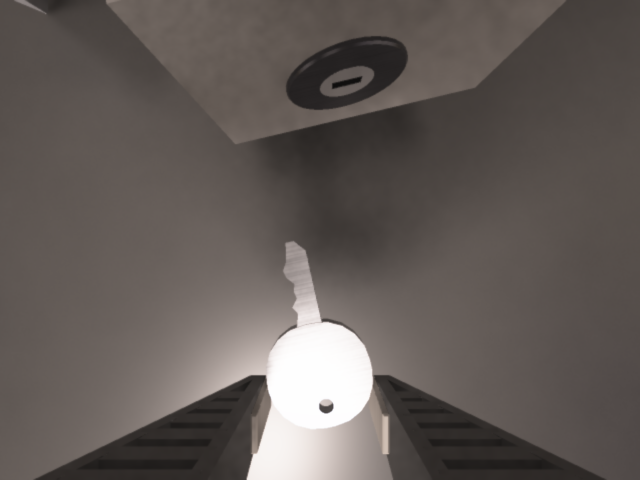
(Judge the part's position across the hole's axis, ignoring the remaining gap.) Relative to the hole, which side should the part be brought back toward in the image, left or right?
Right
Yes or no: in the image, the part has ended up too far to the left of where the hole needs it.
Yes
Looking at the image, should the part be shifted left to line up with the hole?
No
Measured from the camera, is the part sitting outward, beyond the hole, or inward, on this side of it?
Outward
